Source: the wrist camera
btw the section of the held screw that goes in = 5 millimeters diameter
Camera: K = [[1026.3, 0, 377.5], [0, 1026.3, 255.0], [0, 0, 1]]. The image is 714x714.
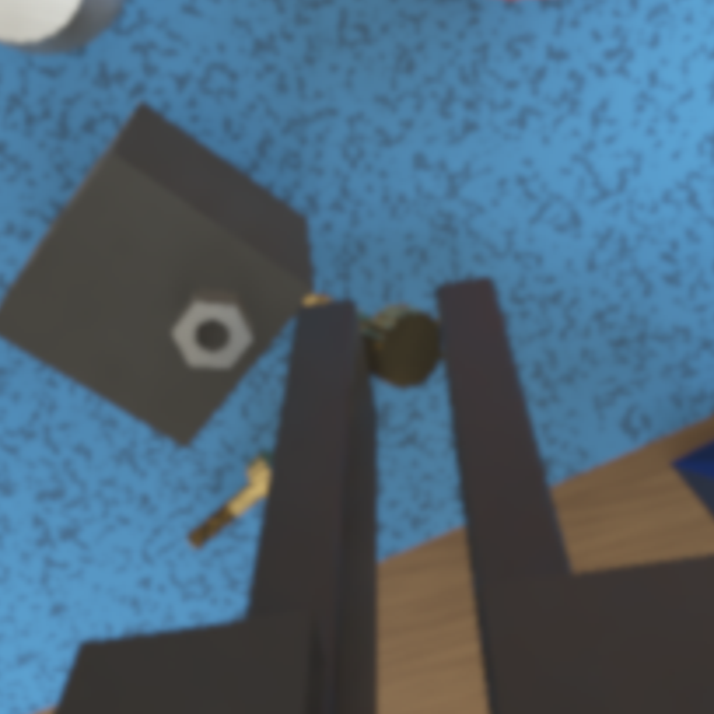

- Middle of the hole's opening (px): [212, 335]
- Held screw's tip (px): [314, 307]
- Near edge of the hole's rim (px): [212, 318]
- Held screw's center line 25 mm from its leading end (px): [401, 345]
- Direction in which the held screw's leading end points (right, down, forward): [-0.56, -0.18, 0.81]
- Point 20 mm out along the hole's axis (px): [205, 390]
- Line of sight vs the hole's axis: 25 deg
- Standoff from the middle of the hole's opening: 7 mm
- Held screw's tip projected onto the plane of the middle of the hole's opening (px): [312, 290]
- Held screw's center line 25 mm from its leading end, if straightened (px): [320, 377]
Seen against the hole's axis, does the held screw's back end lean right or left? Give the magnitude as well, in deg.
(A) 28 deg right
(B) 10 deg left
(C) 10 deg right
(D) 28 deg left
A
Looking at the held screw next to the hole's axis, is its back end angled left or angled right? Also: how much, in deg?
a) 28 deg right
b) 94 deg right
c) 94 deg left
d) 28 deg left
a
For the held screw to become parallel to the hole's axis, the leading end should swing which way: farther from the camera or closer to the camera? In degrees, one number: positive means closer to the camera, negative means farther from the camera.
10
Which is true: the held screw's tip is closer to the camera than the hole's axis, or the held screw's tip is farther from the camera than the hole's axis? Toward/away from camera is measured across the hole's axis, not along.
Closer
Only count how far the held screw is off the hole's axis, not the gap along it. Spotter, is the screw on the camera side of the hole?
Yes
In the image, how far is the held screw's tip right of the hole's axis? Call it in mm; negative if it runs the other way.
17
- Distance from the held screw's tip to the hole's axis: 19 mm
